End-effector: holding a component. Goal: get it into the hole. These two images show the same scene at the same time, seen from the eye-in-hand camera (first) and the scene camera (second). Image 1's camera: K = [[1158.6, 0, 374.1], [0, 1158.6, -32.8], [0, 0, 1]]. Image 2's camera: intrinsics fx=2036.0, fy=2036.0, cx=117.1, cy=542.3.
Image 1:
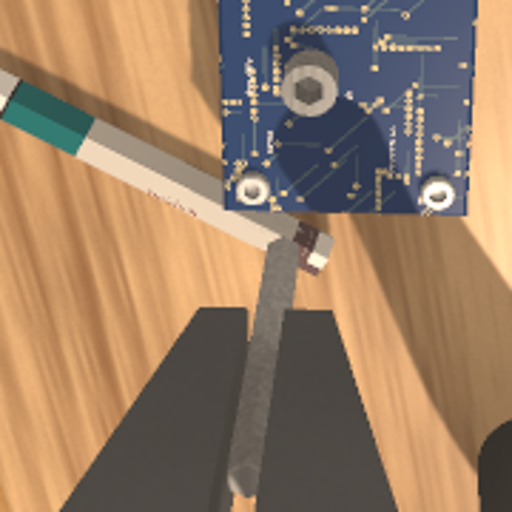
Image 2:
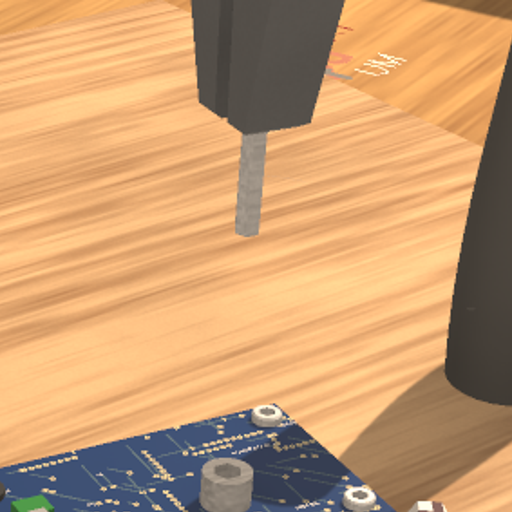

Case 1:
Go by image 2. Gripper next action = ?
It's lined up and straight, so slide it straight in.
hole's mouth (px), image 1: (309, 91)
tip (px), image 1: (283, 250)
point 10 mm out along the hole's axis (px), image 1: (304, 118)
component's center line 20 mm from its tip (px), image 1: (267, 352)
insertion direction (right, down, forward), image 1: [0.02, -0.34, 0.94]
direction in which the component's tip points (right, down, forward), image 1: [0.01, -0.34, 0.94]
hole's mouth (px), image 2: (227, 471)
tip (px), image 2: (246, 232)
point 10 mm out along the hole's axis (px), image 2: (231, 423)
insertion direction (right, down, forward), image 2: [-0.04, 0.83, 0.56]
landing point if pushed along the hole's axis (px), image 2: (227, 471)
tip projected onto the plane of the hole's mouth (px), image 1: (309, 90)
